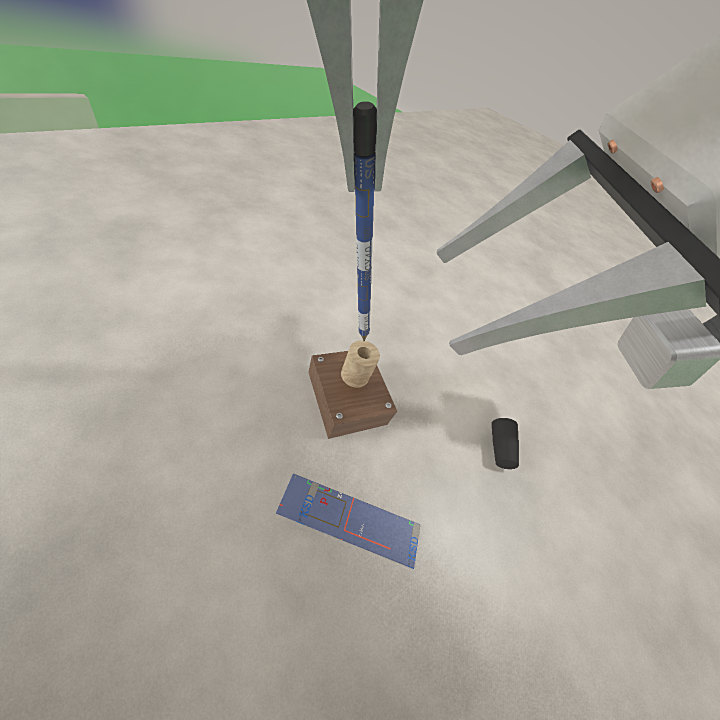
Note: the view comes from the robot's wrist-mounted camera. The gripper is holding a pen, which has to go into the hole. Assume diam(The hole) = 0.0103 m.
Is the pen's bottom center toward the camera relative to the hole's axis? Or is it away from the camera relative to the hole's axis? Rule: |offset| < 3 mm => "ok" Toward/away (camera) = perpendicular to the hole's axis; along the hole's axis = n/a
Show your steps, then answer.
Bottom at [364, 341], hole at [364, 352]
Gap along the axis ≈ 3.9 mm
Pushed straight in, it lands at [362, 344]
Its miss has a component of 6.8 px away from the camera
Scale that way ≈ 1.08 px/mm
Offset = 6.8 / 1.08 = 6.3 mm
Answer: away
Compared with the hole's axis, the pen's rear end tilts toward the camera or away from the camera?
toward
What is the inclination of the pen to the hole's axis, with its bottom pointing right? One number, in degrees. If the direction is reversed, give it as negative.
11
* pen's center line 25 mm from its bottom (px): [364, 319]
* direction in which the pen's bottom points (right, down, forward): [0.03, 0.47, 0.88]
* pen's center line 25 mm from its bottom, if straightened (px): [374, 315]
